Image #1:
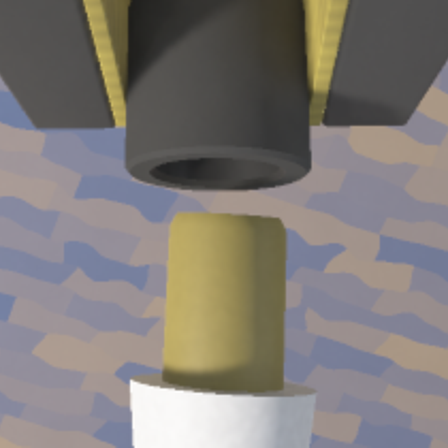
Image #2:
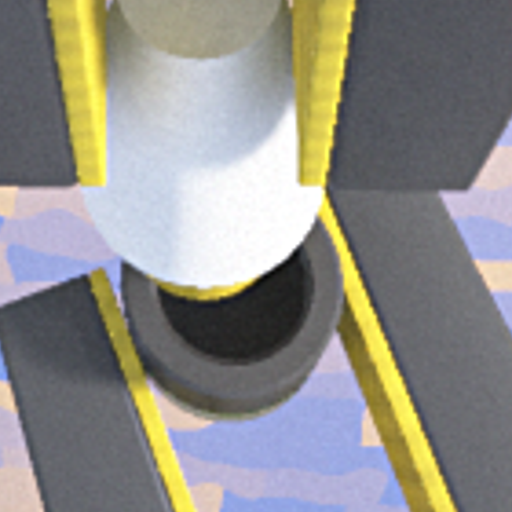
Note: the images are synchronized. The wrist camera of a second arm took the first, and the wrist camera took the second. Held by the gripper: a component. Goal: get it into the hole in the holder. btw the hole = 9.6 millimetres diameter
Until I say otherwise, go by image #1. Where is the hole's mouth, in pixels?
(217, 173)
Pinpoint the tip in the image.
(228, 215)
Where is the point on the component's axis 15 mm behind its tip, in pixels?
(221, 421)
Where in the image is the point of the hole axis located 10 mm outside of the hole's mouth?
(219, 309)
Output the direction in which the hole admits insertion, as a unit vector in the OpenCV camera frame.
[0.02, -0.91, 0.41]
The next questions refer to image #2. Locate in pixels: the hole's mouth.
(231, 281)
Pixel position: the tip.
(201, 232)
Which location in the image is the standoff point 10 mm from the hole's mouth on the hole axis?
(234, 258)
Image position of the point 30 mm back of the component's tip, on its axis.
(199, 47)
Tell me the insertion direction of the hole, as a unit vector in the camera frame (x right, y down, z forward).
[0.09, 0.36, 0.93]
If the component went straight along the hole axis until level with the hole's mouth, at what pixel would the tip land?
(200, 238)
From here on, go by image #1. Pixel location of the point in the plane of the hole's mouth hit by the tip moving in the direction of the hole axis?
(228, 182)
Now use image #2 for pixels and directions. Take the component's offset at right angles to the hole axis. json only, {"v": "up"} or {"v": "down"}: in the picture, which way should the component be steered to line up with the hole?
{"v": "down"}
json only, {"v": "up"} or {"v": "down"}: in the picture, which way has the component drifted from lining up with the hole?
{"v": "up"}
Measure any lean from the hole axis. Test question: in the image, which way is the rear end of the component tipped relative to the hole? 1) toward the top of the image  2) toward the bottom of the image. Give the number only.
1
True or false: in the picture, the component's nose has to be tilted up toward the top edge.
True
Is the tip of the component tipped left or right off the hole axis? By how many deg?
0 degrees
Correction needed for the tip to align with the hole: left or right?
Right
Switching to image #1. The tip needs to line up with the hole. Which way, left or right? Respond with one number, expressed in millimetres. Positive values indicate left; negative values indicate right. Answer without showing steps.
0.8
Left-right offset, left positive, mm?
-0.8 mm
